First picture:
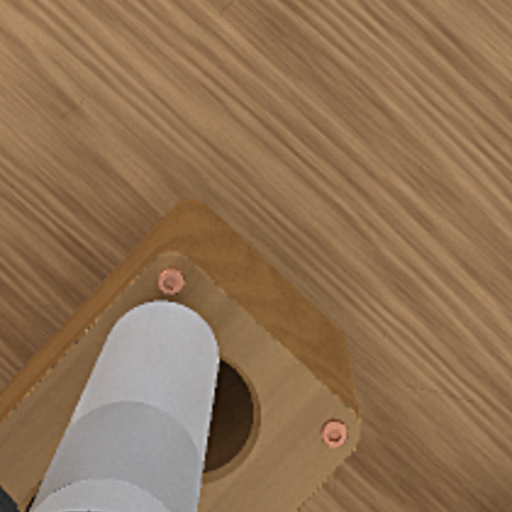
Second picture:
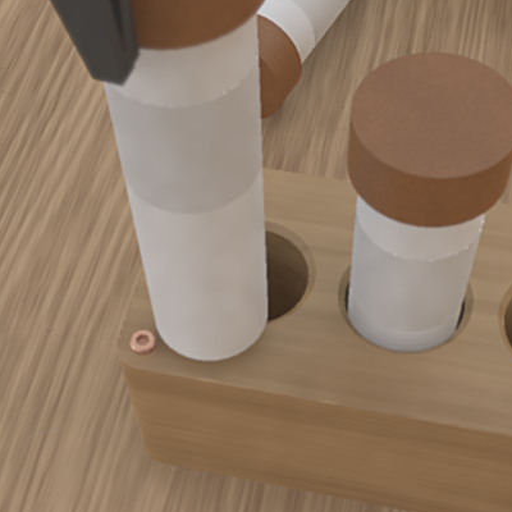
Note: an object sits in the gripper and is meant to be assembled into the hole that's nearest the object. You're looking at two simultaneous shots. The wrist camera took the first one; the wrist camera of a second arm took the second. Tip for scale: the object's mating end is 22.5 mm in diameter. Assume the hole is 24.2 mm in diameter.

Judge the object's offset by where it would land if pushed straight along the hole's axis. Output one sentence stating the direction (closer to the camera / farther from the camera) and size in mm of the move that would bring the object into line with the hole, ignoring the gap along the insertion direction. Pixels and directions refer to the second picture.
Move it 11 mm farther from the camera.
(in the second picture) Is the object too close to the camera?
Yes.
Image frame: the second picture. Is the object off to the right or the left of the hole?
It's off to the left.
